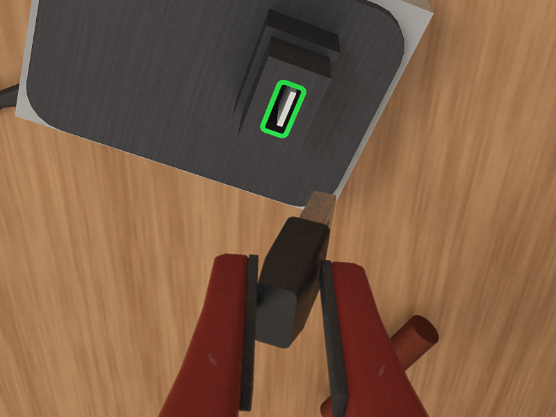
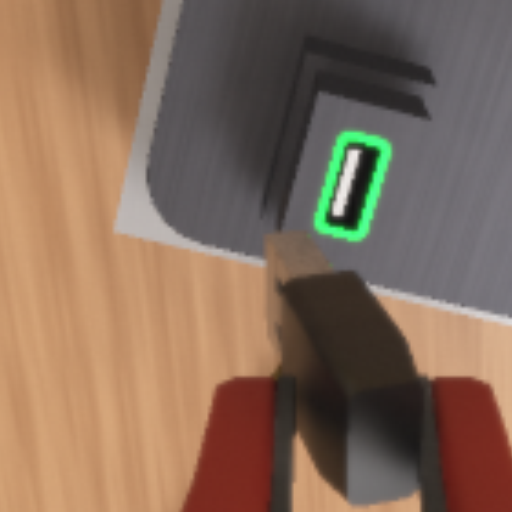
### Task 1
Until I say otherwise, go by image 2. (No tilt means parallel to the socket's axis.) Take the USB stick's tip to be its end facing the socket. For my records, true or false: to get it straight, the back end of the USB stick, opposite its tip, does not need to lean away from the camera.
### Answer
True
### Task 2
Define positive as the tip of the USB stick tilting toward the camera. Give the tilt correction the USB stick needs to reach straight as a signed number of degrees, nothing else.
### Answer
-5.1
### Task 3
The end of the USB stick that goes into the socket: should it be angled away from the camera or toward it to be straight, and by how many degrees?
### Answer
Away from the camera, 5.1°
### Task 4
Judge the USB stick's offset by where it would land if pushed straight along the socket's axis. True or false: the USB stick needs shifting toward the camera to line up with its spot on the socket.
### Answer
False
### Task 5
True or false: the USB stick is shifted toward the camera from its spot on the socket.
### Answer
True
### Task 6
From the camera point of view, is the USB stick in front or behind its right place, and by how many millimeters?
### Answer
In front, 3.2 mm
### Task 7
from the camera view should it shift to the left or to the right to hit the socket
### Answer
to the right
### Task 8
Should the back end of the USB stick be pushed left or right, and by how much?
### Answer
Left, 15.0°
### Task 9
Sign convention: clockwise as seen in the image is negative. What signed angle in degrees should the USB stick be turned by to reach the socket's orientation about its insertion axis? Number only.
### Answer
-15.2
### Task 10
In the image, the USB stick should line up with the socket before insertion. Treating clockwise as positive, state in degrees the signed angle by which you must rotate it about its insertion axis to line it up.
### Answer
+15.2°
